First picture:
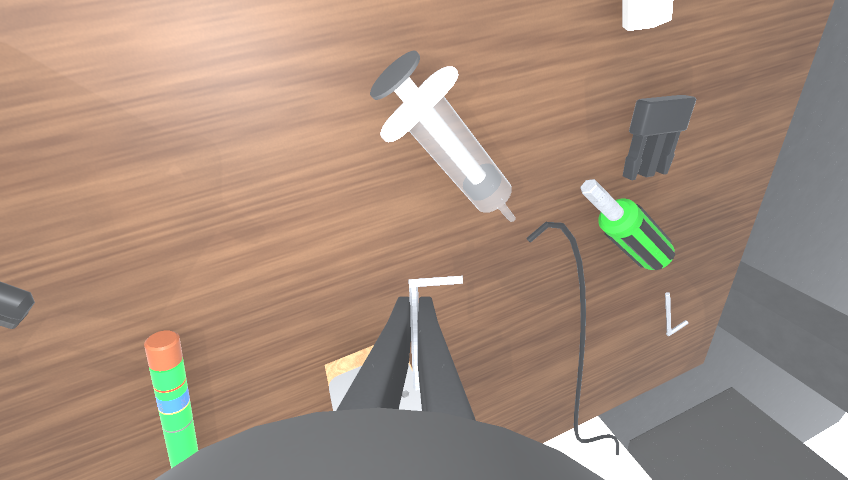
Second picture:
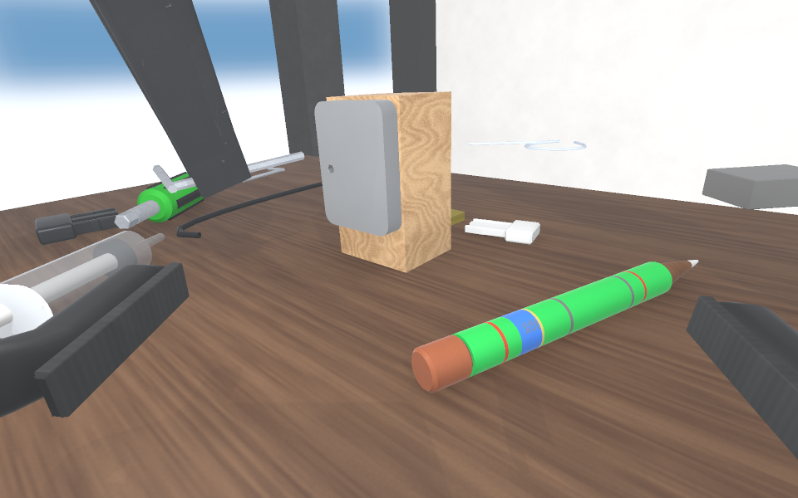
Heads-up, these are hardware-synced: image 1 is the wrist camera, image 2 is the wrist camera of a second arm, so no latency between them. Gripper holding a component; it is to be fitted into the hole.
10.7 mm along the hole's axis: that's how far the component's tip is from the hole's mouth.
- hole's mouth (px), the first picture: (405, 393)
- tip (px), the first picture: (417, 387)
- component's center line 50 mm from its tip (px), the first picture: (413, 296)
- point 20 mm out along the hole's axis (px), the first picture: (396, 367)
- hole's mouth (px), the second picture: (330, 169)
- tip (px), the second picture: (303, 155)
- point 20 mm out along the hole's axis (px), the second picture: (295, 177)
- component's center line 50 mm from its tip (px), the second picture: (188, 182)
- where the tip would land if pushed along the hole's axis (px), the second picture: (321, 152)
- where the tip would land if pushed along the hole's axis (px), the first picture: (421, 401)
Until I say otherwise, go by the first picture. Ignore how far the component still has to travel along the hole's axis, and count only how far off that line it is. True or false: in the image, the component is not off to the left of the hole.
True
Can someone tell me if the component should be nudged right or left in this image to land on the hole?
It should be nudged left.
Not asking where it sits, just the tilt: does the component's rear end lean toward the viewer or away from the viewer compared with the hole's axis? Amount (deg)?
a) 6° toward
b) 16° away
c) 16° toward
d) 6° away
d
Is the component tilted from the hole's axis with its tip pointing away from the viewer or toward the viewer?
toward
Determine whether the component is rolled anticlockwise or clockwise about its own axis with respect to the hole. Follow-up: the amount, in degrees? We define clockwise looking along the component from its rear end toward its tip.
Can't tell exactly from this view: somewhere between 38° clockwise and 7° clockwise. I'd look again from closer, or from another side.
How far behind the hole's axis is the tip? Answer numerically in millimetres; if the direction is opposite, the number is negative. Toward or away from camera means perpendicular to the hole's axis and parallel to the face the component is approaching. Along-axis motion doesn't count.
-7.3
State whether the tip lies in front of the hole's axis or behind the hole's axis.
in front
